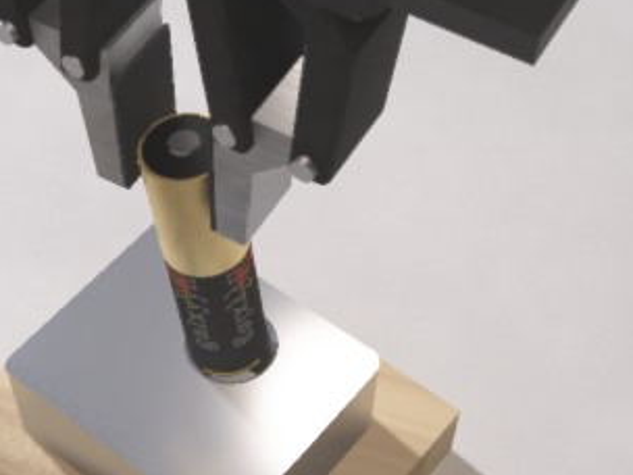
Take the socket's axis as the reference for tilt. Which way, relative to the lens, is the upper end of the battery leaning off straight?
Away from the lens

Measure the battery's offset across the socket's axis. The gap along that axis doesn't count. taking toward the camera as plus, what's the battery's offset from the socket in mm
+1 mm

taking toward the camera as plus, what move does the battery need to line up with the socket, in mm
-1 mm

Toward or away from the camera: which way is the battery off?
Toward the camera

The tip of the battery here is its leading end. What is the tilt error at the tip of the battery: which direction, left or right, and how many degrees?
Right, 6.0°

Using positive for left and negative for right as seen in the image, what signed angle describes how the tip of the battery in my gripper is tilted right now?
-6.0°
